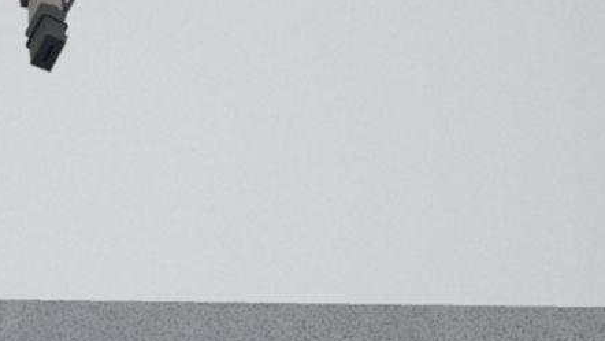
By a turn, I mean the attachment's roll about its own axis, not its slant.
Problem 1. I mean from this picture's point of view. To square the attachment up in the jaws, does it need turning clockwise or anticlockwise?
anticlockwise
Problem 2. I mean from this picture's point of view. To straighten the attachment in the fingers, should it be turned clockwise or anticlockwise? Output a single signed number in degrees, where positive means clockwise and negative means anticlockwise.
-15
